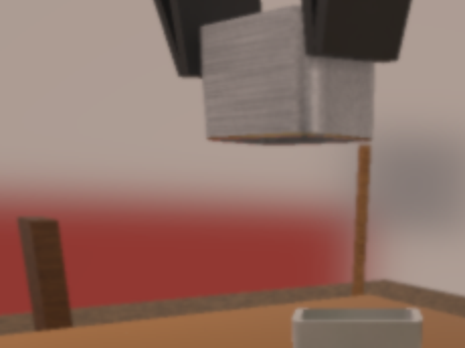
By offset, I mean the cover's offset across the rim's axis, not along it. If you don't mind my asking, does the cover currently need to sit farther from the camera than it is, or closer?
closer

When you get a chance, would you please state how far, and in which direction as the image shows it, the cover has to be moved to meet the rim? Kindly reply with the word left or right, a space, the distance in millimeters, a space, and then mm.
right 10 mm

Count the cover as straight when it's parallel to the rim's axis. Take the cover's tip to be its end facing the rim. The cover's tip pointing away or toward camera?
toward

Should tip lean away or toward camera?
away
